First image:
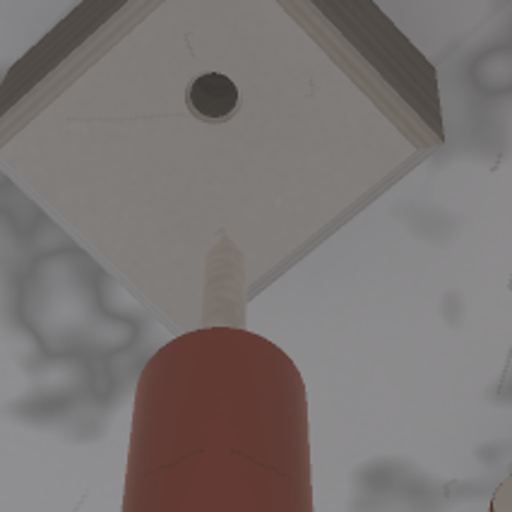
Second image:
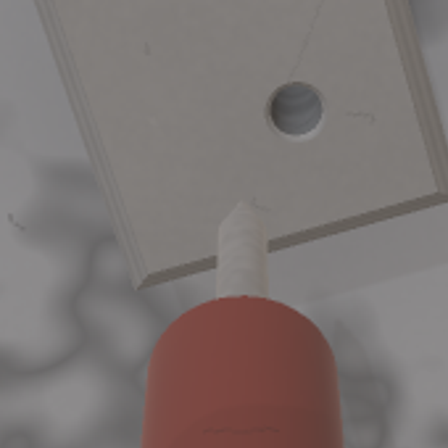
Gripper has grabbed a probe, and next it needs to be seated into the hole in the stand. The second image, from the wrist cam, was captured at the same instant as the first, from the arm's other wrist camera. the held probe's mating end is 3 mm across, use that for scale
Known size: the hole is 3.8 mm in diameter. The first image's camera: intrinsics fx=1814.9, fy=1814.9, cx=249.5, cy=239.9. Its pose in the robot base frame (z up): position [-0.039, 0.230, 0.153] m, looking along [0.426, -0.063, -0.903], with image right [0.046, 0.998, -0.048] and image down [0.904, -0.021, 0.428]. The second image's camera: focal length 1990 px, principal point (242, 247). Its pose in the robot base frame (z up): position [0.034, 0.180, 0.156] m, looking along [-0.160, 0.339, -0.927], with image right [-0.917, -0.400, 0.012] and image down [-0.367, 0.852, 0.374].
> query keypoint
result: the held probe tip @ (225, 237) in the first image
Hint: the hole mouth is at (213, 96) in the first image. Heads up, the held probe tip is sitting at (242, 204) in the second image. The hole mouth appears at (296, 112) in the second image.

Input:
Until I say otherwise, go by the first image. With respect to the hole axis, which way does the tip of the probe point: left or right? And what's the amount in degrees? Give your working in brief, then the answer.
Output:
Tip at (225, 237)
30 mm back along its center line: (219, 462)
If it were straight, that would be at (193, 466)
The difference has a component of 24.8 px right
At about 17.97 px/mm, that's 24.8 / 17.97 = 1.4 mm
Its back end leans asin(1.4 / 30) = 3° that way, so its tip points left
Answer: Left, 3°
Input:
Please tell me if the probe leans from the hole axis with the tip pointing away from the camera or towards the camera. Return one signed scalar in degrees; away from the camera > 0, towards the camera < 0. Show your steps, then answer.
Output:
Tip at (225, 237)
30 mm back along its center line: (219, 462)
If it were straight, that would be at (193, 466)
The difference has a component of 8.2 px towards the camera
At about 15.26 px/mm, that's 8.2 / 15.26 = 0.5 mm
Its back end leans asin(0.5 / 30) = 1° that way, so its tip points away from the camera
Answer: 1
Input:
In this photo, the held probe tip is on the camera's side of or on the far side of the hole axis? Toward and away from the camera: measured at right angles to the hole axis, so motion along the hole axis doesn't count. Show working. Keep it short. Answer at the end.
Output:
The first image: tip at (225, 237), hole at (213, 96)
The second image: tip at (242, 204), hole at (296, 112)
Let g be the gap along the axis, d the offset away from the first image's camera, and s the offset to the right in the first image
s ≈ 2.6 mm
In the first image it looks 9.6 mm out along the axis: 0.36 g + 0.93 d - 0.02 s = 9.6
In the second image it looks 5.4 mm out along the axis: 0.31 g - 0.64 d + 0.7 s = 5.4
Solving: g = 18.3 mm, d = 3.3 mm
Answer: Far side
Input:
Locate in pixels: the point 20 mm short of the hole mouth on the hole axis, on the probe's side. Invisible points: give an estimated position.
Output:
(194, 200)
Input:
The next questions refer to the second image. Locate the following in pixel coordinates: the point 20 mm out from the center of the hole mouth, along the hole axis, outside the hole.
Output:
(308, 211)
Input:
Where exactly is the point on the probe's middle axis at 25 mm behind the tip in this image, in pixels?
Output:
(242, 395)
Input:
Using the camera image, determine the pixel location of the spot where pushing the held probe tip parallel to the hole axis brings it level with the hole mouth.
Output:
(239, 115)
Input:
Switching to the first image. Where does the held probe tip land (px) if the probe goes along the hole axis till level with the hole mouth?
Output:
(239, 139)
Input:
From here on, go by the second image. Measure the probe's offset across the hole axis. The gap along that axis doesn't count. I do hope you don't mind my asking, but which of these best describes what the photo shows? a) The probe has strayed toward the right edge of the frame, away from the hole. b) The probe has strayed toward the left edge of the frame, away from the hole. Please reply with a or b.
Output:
b
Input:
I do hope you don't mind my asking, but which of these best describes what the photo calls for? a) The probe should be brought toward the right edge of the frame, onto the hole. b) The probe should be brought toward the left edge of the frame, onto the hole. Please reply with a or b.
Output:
a
